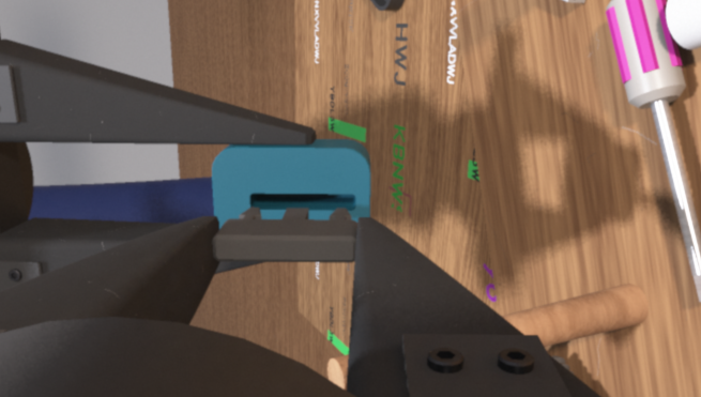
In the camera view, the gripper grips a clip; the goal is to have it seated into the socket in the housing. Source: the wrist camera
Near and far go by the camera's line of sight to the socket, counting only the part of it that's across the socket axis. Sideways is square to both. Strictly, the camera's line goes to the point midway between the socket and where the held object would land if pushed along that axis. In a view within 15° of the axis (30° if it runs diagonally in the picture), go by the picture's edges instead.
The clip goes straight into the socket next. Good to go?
Yes. It's lined up and straight, so slide it straight in.
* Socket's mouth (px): (302, 201)
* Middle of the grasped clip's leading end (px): (298, 214)
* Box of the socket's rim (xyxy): [249, 193, 355, 210]
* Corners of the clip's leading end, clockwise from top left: (249, 207), (347, 208), (347, 221), (249, 220)
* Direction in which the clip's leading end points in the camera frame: [0.01, -0.30, 0.95]
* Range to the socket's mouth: 21.2 cm
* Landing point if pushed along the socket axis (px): (302, 201)
